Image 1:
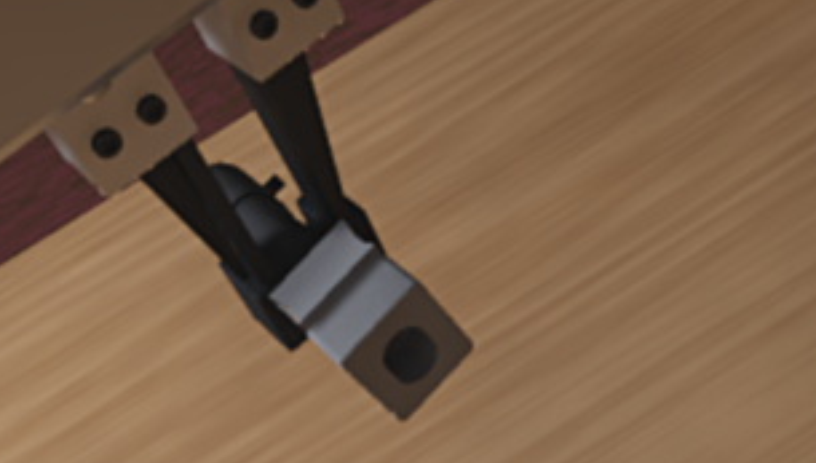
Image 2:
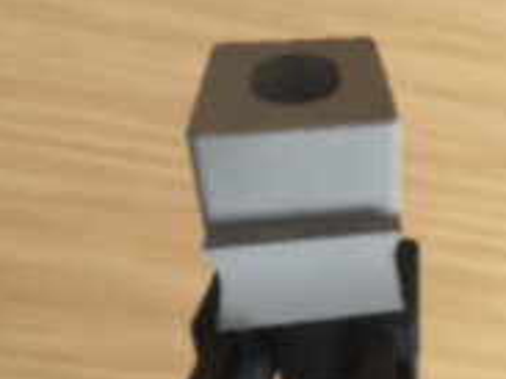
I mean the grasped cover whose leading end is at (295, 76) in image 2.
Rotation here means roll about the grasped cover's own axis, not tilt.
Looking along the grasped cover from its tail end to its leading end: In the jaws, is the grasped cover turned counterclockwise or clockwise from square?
Clockwise
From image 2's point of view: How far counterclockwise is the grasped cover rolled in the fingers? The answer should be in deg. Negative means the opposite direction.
11
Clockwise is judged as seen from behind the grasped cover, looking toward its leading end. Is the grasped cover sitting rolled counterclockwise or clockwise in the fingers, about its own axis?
Clockwise
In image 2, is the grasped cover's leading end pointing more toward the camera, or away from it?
Toward
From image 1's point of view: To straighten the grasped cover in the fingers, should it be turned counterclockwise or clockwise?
Clockwise
